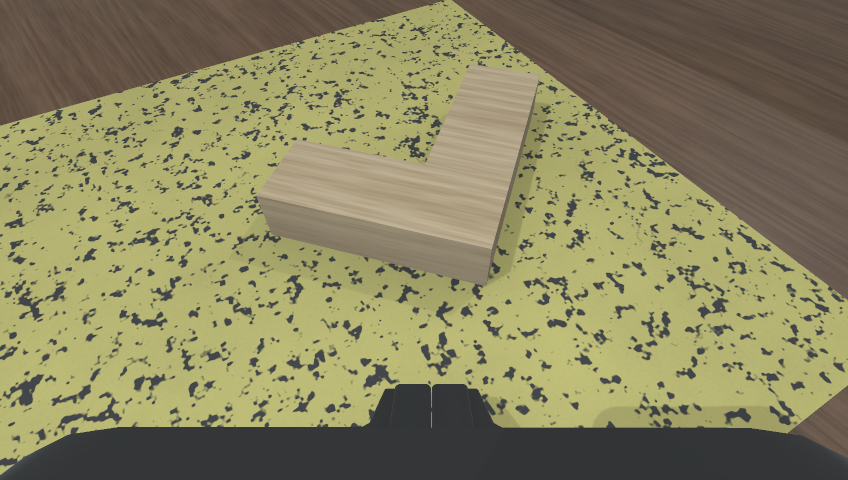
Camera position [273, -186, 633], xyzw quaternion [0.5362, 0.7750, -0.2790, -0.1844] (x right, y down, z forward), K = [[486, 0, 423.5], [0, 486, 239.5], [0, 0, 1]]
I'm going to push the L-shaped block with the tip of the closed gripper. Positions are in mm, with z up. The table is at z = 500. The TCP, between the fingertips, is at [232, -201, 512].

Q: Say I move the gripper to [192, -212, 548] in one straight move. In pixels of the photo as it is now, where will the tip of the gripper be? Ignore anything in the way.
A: [448, 190]

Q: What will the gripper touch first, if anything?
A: Nothing
